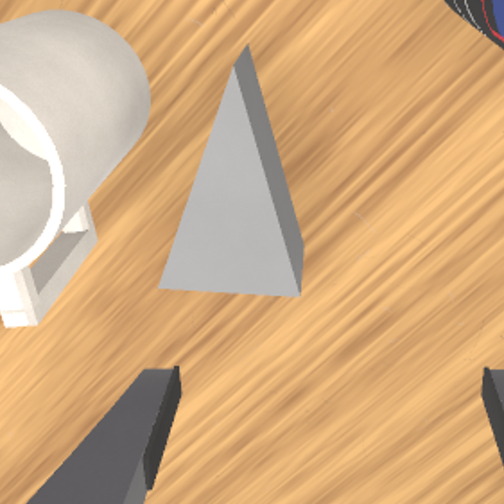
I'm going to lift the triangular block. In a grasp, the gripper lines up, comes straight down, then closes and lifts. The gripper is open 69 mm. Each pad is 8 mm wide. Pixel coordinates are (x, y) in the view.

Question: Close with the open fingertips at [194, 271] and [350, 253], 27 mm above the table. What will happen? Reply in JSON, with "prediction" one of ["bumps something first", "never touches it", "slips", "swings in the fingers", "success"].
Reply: {"prediction": "bumps something first"}
